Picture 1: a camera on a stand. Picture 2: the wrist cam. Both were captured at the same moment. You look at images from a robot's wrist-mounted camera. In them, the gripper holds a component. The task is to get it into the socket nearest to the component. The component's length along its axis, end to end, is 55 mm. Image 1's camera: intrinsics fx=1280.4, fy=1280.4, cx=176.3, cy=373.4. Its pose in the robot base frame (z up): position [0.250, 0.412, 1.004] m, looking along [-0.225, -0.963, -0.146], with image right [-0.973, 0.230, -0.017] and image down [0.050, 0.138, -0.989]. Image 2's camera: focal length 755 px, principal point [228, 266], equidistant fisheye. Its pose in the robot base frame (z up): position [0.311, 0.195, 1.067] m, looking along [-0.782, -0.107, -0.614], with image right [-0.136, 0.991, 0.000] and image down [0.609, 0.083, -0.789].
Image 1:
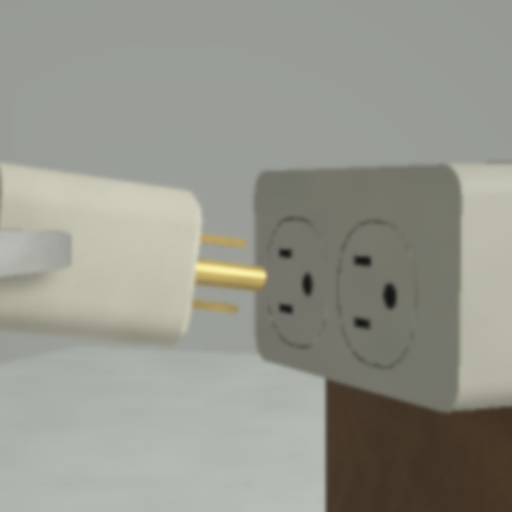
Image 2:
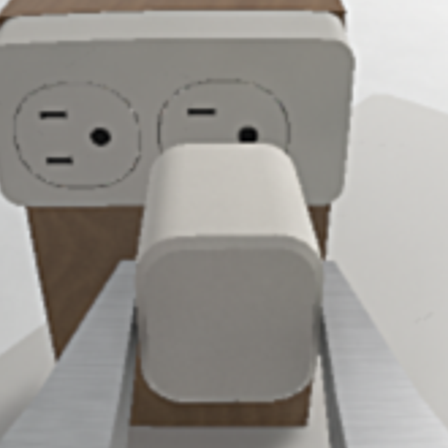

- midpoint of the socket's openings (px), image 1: [374, 294]
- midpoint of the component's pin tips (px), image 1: [247, 277]
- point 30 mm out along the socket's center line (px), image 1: [237, 301]
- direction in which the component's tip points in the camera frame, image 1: [0.91, 0.08, 0.40]
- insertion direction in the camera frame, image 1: [0.93, -0.07, 0.35]
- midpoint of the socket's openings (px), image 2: [223, 135]
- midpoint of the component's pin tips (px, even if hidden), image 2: [220, 179]
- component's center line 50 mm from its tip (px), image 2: [229, 311]
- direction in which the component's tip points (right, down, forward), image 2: [-0.03, -0.49, 0.87]
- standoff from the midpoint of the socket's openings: 27.6 mm
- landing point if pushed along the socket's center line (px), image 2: [221, 119]
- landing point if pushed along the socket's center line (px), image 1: [374, 271]

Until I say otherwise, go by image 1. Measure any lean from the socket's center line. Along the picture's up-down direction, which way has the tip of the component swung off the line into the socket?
Downward

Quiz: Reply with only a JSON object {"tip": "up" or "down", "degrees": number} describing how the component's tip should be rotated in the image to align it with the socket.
{"tip": "up", "degrees": 9}

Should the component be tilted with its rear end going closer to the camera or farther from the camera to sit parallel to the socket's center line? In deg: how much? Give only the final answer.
farther, 3°

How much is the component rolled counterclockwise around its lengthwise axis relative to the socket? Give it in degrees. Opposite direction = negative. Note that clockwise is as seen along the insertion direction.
0
